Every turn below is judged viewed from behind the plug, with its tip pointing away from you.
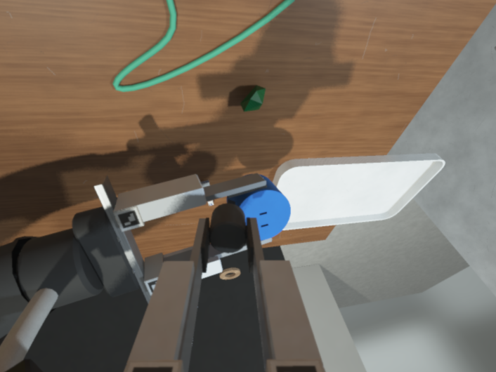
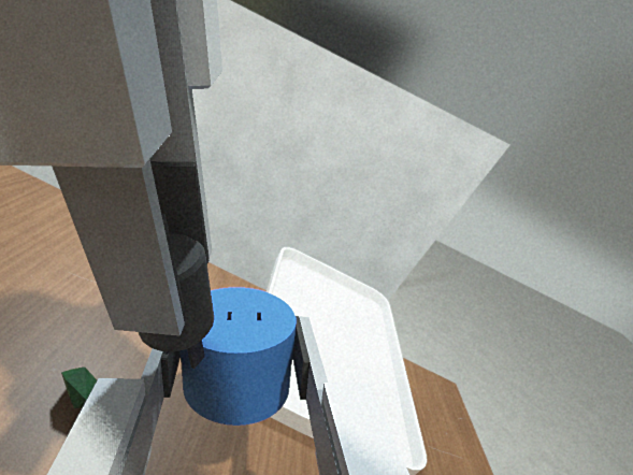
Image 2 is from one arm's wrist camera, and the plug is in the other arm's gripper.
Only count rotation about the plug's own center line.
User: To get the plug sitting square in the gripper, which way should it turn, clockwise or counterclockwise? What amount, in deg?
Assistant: 23° counterclockwise

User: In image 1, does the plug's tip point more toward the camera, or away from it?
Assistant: away
